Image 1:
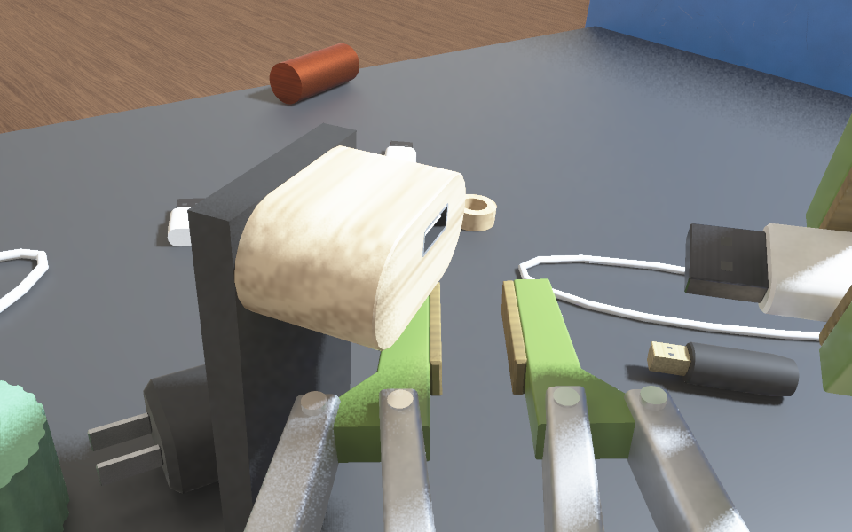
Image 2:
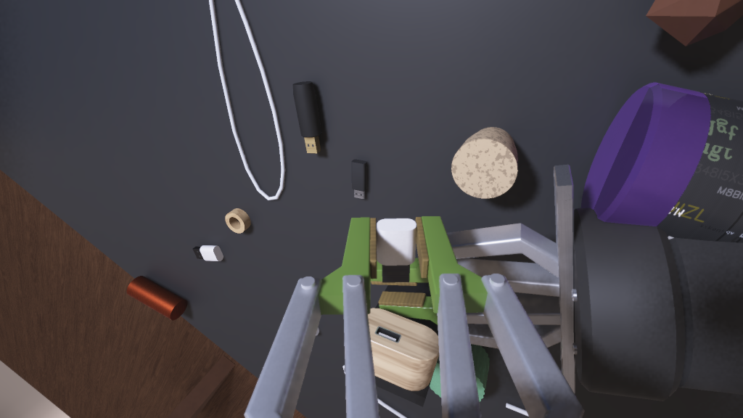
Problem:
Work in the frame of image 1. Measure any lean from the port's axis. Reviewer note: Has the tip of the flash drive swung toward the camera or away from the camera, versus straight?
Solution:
The tip has swung 3° toward the camera.
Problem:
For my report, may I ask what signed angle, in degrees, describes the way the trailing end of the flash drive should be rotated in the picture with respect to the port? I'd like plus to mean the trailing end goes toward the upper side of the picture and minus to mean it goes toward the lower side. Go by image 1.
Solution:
-7°
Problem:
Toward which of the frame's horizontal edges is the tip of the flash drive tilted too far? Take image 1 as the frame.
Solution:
Toward the bottom edge
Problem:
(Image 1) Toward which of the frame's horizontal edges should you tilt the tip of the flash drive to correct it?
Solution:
Toward the top edge
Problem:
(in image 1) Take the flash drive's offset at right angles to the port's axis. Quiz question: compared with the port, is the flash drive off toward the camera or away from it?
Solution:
Toward it
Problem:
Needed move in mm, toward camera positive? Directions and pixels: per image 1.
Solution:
-3.1 mm
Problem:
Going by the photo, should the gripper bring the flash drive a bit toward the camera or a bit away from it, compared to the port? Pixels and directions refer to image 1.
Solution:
A bit away from the camera, 3.1 mm.
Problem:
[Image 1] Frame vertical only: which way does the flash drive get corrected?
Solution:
Toward the bottom
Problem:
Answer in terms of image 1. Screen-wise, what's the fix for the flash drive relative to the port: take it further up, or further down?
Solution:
Take it further down on the screen.
